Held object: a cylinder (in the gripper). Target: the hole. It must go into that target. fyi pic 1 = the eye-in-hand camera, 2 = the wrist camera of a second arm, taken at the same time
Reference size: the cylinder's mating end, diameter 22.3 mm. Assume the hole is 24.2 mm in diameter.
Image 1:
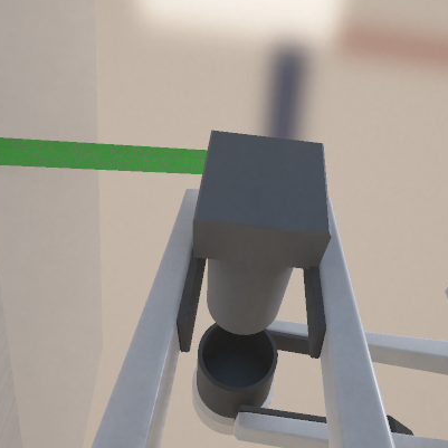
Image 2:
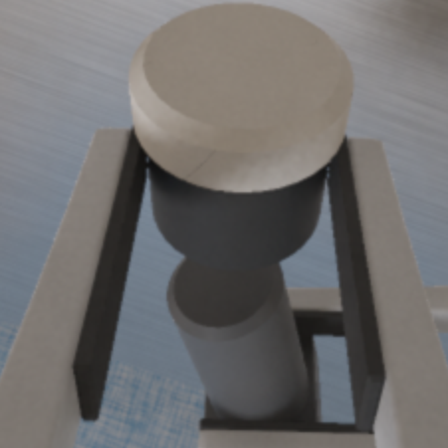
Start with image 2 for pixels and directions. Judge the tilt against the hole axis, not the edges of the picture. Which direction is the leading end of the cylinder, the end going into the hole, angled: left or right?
left
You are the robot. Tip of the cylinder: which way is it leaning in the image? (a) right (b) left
b
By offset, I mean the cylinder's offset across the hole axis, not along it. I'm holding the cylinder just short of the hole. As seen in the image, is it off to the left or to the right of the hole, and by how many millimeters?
To the left, 1.9 mm
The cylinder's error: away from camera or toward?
Away from the camera.
